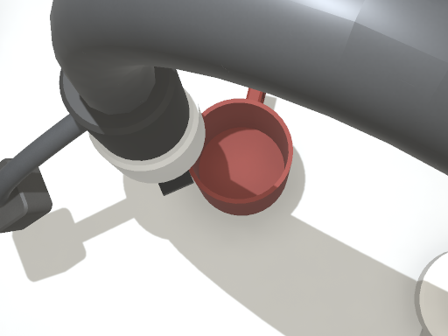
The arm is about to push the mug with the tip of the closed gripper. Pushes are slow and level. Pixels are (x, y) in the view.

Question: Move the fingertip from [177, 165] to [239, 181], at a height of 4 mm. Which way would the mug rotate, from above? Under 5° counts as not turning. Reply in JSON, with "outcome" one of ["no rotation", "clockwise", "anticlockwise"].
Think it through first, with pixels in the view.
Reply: In the view, it goes mostly right.
The center of mass is at [242, 155]. Projected to the push's height, it's at [243, 162].
The push's line passes below the center of mass.
Pushing right, below the center of mass, turns it counterclockwise.
Answer: {"outcome": "anticlockwise"}
